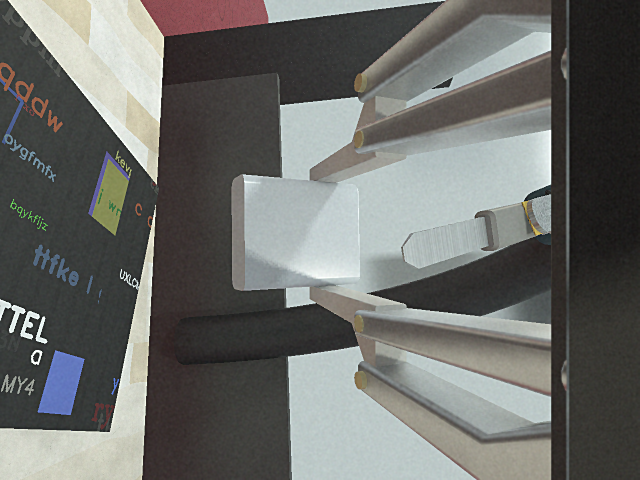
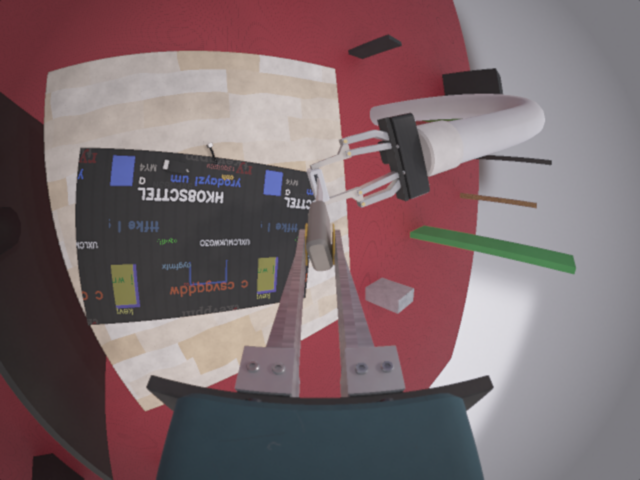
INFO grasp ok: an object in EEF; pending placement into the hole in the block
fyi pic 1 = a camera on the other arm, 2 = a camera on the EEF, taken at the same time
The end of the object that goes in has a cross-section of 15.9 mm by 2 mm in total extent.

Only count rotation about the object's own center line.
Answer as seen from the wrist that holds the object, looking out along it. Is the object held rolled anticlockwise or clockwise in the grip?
anticlockwise
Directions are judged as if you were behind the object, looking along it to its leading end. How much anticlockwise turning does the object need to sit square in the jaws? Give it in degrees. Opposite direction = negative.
-14
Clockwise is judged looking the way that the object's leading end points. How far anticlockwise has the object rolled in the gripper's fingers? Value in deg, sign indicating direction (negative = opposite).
14
